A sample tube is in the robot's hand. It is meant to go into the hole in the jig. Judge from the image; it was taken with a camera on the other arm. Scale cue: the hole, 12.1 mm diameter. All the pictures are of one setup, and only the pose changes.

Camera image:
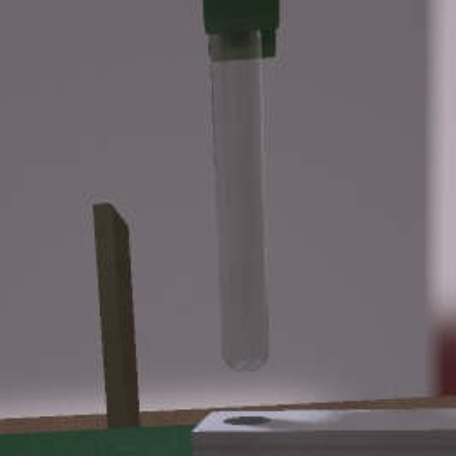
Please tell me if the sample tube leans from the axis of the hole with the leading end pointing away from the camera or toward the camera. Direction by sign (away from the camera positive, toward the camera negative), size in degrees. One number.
0
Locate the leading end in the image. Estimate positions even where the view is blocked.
(246, 372)
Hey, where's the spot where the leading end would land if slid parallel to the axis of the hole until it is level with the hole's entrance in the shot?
(247, 420)
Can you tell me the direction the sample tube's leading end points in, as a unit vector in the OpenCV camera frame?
[0.05, 0.98, 0.17]

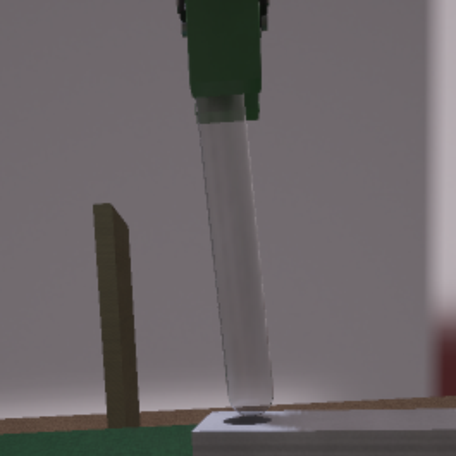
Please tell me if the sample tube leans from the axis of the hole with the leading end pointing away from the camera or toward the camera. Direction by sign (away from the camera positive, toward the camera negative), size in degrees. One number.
-2
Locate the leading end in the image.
(253, 415)
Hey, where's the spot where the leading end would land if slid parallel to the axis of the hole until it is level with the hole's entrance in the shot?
(253, 416)
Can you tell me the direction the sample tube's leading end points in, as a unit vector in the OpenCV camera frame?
[0.12, 0.98, 0.13]

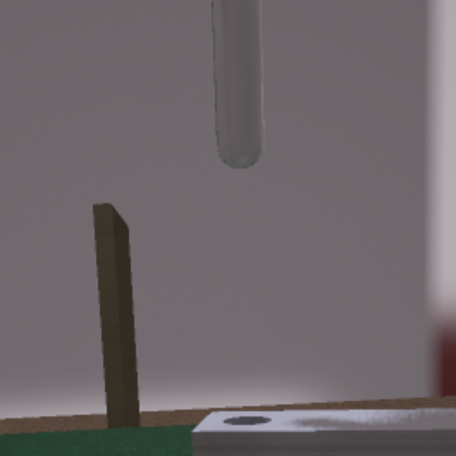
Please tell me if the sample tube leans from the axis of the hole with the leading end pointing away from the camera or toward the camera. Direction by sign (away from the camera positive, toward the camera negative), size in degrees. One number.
0
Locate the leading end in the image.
(240, 168)
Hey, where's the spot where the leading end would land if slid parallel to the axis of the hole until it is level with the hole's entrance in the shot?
(249, 415)
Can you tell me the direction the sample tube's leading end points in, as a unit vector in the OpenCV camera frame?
[0.04, 0.98, 0.17]

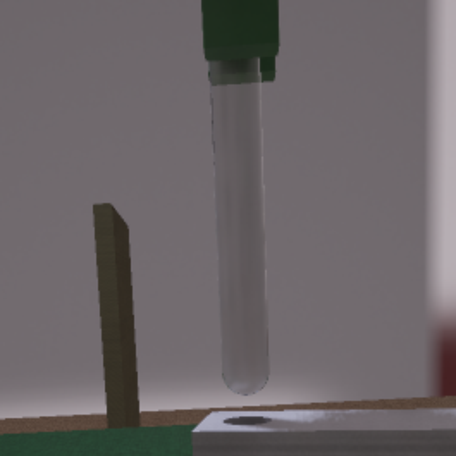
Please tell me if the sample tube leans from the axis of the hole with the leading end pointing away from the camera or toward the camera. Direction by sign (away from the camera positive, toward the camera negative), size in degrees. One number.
0
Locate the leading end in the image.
(246, 394)
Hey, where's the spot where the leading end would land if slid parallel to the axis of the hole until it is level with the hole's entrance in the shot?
(247, 420)
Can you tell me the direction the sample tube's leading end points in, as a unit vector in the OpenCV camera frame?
[0.05, 0.98, 0.17]

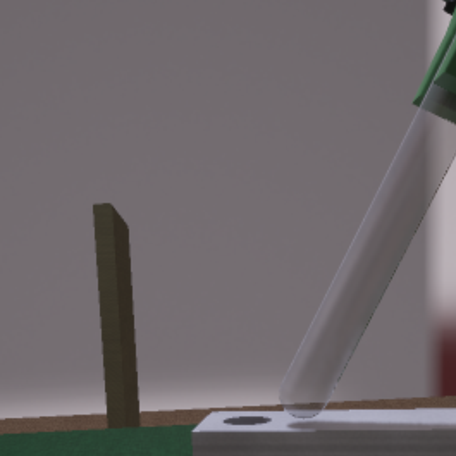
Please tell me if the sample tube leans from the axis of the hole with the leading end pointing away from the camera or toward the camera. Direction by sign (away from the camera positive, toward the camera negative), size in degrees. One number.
+1
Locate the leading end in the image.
(293, 415)
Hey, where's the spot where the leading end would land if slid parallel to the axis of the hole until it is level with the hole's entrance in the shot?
(293, 424)
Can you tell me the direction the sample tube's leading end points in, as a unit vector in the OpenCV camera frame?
[-0.42, 0.88, 0.22]

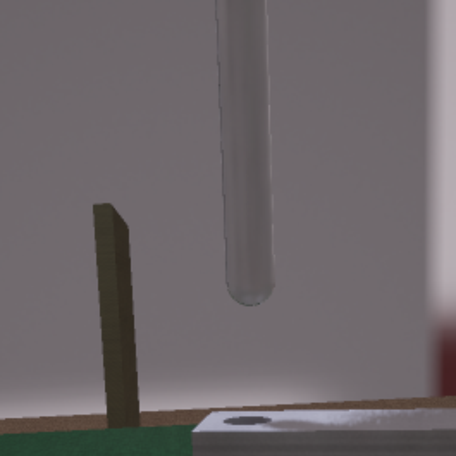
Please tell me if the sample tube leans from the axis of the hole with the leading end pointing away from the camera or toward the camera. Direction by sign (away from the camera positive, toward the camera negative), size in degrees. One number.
0
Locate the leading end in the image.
(251, 305)
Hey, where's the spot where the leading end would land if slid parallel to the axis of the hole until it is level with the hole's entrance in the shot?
(255, 420)
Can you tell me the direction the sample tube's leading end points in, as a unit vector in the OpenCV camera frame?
[0.05, 0.98, 0.17]

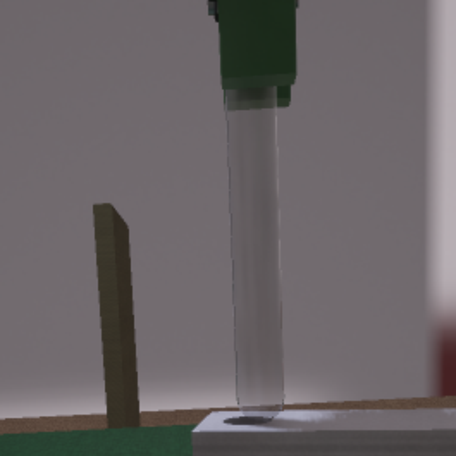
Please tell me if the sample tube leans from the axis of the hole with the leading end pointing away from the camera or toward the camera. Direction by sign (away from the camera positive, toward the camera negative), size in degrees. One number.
-1
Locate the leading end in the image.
(261, 420)
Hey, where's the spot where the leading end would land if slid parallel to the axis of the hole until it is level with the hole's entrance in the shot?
(261, 421)
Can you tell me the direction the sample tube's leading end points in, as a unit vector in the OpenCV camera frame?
[0.05, 0.99, 0.15]

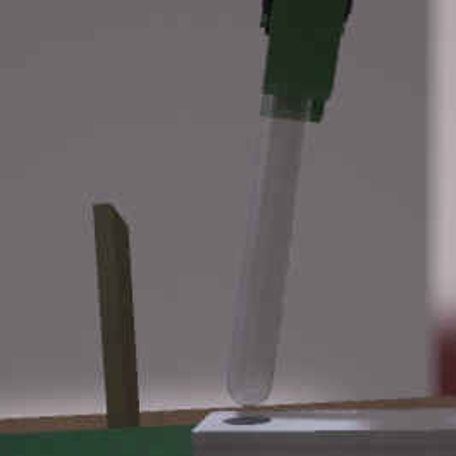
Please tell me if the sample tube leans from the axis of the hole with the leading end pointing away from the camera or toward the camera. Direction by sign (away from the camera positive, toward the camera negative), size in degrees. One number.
-2
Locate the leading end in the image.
(246, 405)
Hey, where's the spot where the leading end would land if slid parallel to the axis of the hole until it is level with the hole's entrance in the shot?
(246, 413)
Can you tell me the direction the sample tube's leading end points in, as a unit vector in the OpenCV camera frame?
[-0.12, 0.98, 0.14]
